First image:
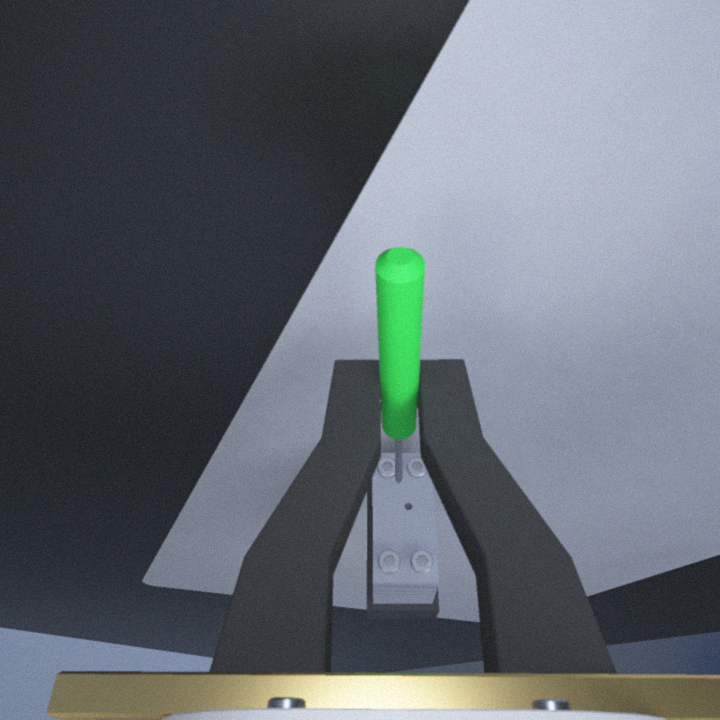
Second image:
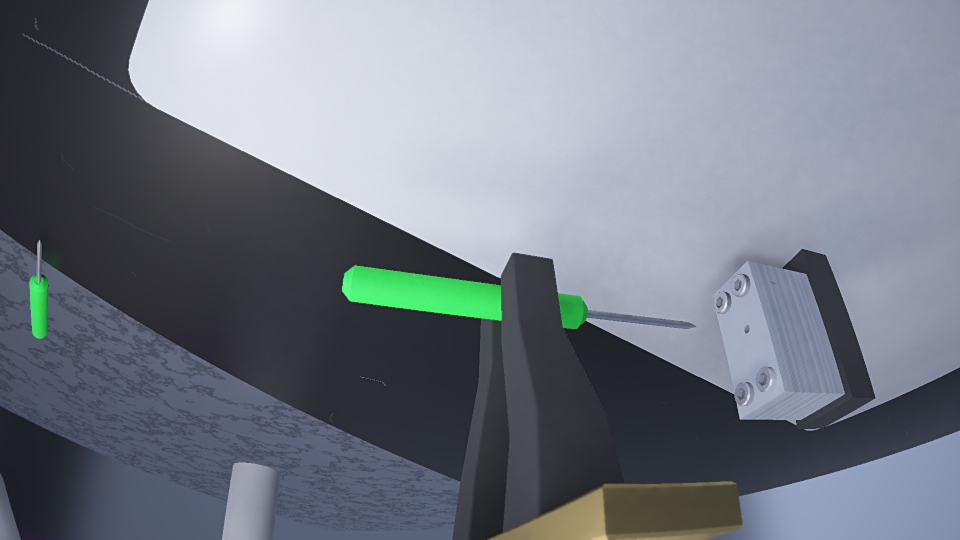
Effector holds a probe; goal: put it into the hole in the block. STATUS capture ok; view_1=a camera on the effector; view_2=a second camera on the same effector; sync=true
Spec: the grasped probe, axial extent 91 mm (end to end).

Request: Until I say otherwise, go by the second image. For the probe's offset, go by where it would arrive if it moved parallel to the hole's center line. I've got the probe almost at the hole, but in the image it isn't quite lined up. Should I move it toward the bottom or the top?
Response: top
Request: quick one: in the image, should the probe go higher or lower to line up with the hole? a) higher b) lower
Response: a
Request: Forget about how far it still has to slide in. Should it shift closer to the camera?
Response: Yes
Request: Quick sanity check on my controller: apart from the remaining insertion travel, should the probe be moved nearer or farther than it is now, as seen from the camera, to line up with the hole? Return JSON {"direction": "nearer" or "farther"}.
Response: {"direction": "nearer"}
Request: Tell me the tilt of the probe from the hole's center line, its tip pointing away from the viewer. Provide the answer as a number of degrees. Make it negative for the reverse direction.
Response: -1
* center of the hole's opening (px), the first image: (408, 506)
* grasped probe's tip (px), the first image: (398, 483)
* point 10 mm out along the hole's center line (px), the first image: (409, 493)
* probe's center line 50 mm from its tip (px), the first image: (399, 391)
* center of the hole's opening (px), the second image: (747, 329)
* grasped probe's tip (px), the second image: (696, 326)
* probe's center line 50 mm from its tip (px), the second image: (518, 305)
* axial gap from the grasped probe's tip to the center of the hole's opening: 15.4 mm
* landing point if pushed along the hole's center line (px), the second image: (739, 332)
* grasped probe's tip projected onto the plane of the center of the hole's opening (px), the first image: (397, 503)
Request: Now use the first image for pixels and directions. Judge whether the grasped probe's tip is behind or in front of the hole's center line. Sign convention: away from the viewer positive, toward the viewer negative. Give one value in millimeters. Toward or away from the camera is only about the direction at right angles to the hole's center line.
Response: 0.5
